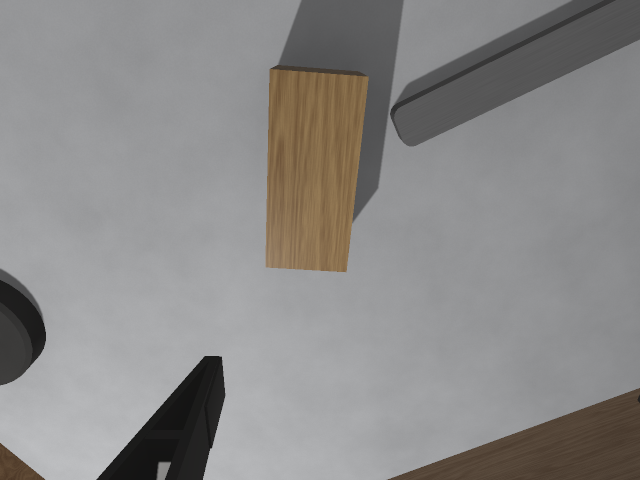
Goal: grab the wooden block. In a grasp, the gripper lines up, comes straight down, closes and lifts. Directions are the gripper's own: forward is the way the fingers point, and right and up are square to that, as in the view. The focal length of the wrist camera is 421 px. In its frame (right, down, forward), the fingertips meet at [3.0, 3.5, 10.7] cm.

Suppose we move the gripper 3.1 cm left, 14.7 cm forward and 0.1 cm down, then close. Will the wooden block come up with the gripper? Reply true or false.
true

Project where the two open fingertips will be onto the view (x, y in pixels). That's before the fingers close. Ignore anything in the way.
[220, 192] and [408, 196]

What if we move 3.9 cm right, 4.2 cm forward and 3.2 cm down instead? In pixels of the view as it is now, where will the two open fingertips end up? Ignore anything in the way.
[356, 365] and [639, 368]

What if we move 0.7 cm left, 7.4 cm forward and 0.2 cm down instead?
[243, 251] and [502, 256]
